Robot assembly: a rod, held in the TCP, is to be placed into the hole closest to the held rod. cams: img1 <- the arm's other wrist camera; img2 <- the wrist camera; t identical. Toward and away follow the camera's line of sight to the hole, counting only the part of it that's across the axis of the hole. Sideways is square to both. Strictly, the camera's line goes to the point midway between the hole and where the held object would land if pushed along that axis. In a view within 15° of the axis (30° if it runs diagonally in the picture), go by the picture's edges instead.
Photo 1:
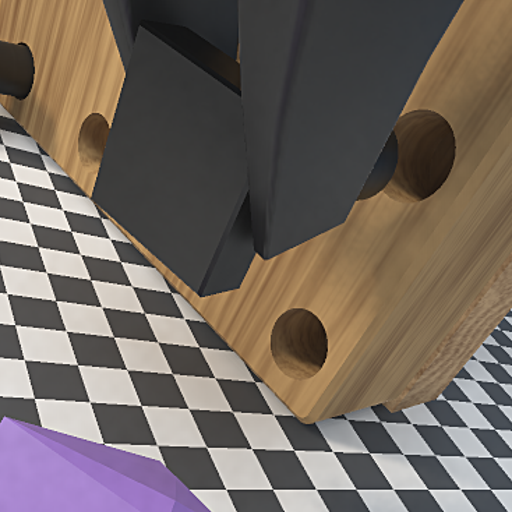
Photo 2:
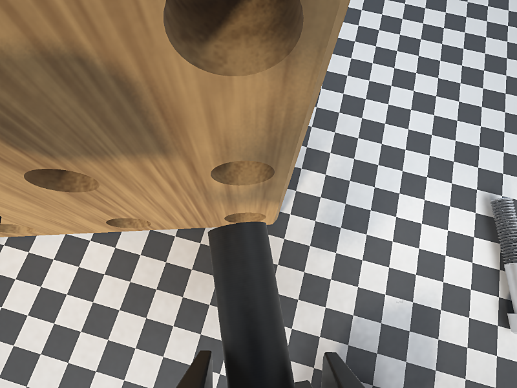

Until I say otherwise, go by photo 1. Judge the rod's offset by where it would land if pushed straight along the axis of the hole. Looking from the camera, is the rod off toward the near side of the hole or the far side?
Far side

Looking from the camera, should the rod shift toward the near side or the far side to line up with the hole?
Near side

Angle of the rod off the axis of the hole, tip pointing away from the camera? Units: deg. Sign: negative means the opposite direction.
+5

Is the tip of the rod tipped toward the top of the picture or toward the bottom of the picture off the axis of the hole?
Up

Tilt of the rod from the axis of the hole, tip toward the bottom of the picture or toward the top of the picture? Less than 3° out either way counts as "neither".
Up
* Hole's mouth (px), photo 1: (413, 157)
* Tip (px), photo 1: (359, 156)
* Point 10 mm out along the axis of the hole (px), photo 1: (384, 152)
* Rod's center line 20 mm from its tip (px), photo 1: (295, 159)
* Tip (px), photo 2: (237, 228)
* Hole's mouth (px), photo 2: (242, 174)
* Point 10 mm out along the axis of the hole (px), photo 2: (244, 212)
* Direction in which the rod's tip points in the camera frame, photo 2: [-0.16, -0.95, 0.25]
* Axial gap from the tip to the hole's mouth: 13.6 mm
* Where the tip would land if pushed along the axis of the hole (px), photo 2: (235, 177)
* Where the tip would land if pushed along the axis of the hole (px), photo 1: (399, 162)

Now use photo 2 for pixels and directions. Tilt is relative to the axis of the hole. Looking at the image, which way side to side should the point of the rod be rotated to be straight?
Right

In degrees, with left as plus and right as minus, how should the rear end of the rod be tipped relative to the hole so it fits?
+7°
